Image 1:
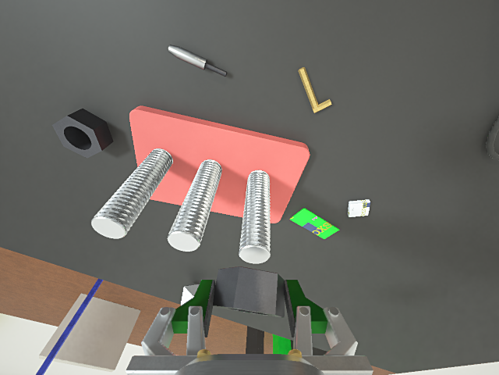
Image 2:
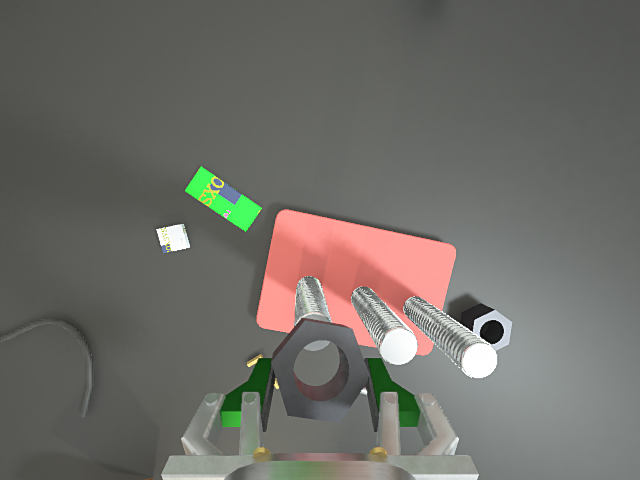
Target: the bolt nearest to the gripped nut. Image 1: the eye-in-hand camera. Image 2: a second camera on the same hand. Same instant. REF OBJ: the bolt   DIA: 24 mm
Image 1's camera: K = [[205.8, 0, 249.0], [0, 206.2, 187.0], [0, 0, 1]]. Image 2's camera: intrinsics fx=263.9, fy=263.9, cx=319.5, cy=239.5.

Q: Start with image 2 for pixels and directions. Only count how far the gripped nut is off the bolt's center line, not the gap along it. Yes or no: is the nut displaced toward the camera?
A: No
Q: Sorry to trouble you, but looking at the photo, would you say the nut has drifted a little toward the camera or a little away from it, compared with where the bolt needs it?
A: away
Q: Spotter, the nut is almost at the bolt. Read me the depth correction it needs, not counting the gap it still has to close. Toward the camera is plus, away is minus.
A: +6.2 mm
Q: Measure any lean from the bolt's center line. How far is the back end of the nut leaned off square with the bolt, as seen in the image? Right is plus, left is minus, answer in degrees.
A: 5.7°
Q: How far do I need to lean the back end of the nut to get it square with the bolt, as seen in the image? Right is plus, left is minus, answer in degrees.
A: -5.7°
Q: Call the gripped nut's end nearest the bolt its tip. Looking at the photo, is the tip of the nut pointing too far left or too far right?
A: It's pointing too far left.
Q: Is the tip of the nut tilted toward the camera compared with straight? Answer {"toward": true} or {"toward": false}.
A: {"toward": false}
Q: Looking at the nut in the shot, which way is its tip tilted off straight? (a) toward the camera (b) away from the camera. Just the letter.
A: b
